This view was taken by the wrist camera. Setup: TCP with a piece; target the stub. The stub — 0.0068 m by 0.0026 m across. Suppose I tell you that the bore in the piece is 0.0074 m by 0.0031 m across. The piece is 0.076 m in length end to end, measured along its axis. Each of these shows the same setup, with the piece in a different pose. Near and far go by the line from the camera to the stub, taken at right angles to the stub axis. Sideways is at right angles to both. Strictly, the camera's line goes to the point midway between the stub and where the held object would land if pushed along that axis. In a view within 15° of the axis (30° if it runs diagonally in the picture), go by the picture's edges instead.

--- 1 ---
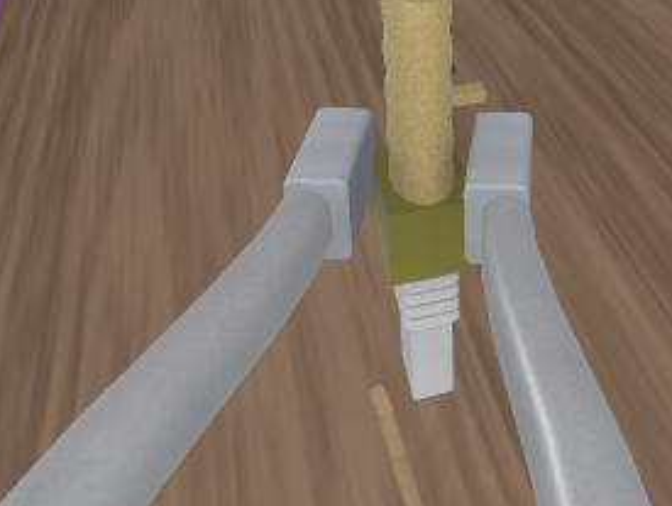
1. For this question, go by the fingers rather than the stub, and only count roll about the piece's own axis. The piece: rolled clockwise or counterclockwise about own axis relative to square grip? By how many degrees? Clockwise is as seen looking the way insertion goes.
Counterclockwise, 20 degrees
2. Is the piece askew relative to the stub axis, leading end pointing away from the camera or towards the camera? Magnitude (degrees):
Towards, 2 degrees
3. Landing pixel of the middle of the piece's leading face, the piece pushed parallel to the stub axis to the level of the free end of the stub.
[428, 375]
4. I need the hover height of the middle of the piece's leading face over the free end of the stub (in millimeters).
1 mm

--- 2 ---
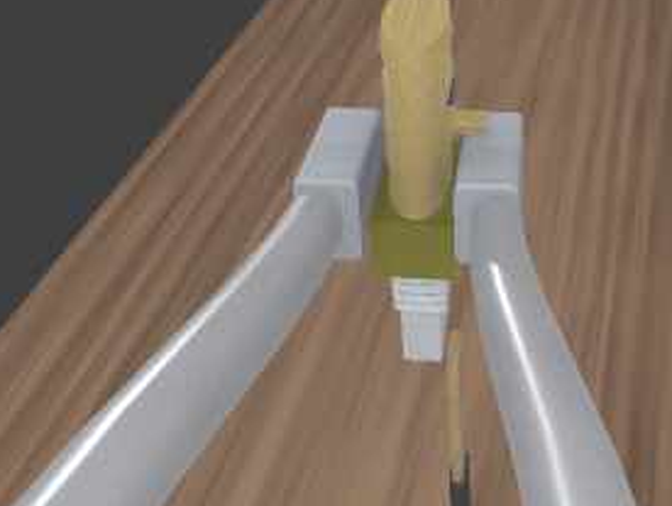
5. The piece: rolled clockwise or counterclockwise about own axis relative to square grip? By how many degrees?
0 degrees
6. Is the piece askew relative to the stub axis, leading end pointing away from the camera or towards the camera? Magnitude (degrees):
Away, 5 degrees
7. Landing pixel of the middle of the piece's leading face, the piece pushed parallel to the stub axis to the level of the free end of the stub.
[427, 347]
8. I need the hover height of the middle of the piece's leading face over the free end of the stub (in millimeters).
4 mm

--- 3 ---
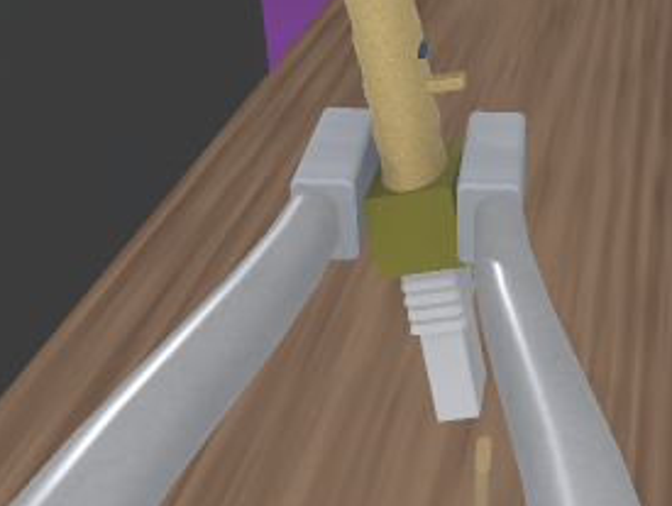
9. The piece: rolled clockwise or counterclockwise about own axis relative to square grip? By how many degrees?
Clockwise, 1 degree
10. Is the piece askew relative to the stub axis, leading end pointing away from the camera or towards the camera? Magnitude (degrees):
Towards, 14 degrees
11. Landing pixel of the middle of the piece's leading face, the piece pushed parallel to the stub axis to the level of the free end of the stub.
[463, 434]
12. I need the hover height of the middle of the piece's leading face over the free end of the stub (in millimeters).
9 mm

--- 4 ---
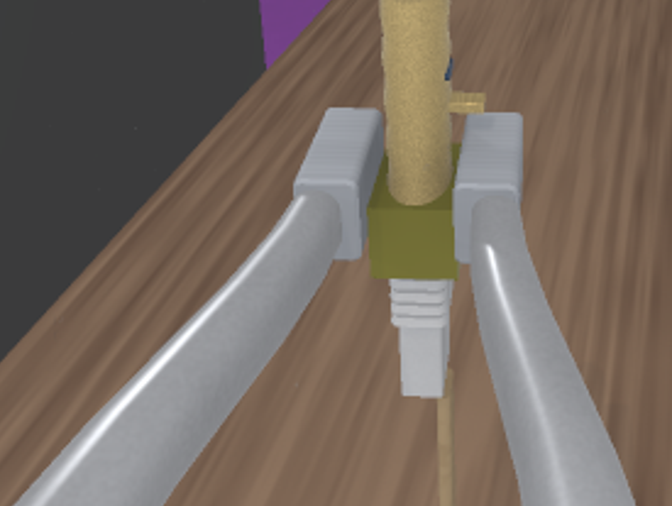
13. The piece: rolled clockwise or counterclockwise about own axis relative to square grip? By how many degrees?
0 degrees
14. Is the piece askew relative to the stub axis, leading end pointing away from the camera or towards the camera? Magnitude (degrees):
0 degrees
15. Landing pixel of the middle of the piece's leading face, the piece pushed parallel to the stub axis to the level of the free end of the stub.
[426, 382]
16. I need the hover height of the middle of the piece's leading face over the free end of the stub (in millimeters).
3 mm

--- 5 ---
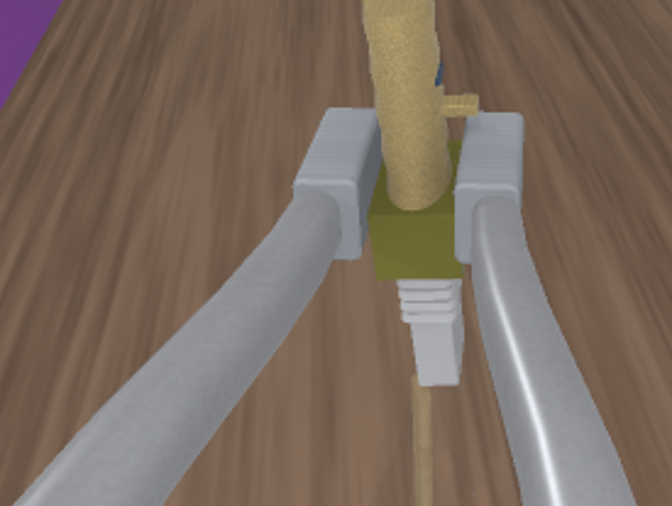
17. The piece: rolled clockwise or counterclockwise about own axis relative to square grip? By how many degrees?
0 degrees
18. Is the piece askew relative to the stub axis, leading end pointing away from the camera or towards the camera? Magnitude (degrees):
Away, 2 degrees
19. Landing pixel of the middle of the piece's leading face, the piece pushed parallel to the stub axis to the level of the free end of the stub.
[442, 375]
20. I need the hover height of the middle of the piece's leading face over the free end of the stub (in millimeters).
4 mm

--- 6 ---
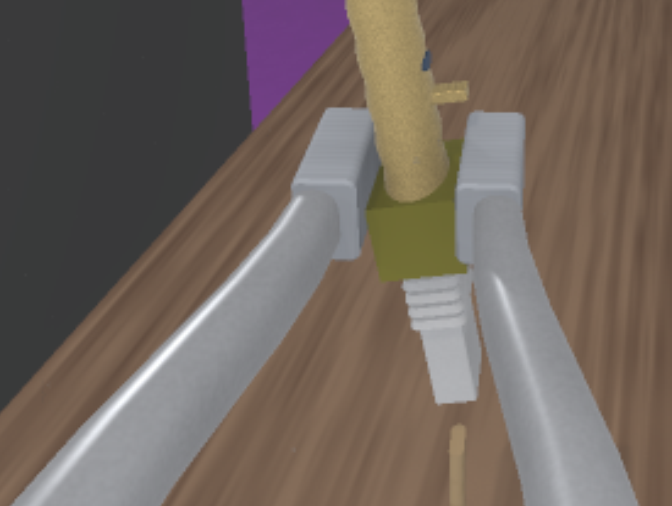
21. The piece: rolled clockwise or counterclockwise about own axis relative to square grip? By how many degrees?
0 degrees
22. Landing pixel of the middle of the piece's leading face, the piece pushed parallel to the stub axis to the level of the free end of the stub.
[460, 422]
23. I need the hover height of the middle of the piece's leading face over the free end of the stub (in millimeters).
10 mm

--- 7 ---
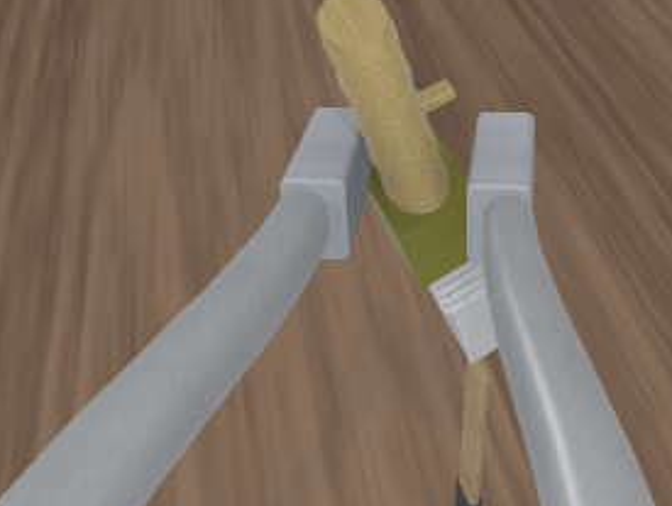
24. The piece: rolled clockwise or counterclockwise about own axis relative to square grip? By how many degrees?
Counterclockwise, 31 degrees
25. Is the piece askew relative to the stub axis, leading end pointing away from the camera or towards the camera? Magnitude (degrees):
Away, 6 degrees
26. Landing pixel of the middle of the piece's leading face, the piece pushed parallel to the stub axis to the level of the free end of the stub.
[472, 374]
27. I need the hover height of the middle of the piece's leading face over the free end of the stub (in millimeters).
12 mm

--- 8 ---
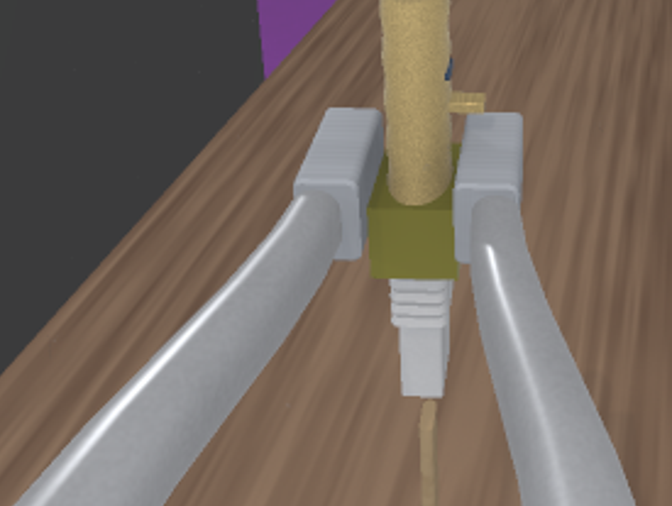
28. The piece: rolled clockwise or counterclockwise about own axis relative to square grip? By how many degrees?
0 degrees
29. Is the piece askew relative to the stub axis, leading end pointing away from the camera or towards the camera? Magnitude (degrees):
0 degrees
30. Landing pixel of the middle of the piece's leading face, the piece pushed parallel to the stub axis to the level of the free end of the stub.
[427, 415]
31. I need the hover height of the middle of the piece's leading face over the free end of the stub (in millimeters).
10 mm
